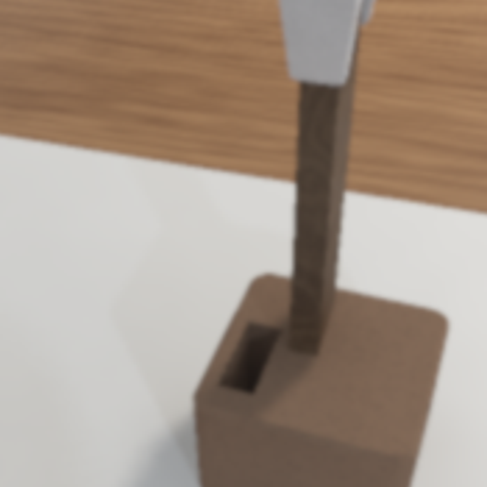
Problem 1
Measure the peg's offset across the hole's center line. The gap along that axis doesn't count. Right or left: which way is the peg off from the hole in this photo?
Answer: It's off to the right.
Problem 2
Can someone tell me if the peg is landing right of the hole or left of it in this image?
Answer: It's landing right of it.
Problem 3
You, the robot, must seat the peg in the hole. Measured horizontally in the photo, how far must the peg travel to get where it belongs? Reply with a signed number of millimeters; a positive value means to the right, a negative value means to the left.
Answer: -17.9 mm
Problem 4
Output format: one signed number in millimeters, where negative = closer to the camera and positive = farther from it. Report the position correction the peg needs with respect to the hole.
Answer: -11.6
